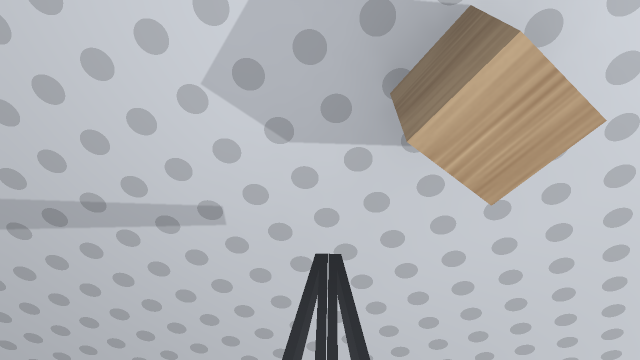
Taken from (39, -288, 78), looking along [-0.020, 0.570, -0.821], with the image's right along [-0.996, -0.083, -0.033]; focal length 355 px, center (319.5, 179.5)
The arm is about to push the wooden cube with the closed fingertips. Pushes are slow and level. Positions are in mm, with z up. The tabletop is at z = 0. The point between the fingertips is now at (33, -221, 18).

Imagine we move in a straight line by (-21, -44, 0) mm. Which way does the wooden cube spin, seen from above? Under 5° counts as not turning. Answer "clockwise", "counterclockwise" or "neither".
clockwise

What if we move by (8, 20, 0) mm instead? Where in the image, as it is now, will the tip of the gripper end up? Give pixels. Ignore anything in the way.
(292, 310)

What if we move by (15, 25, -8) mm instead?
(270, 294)
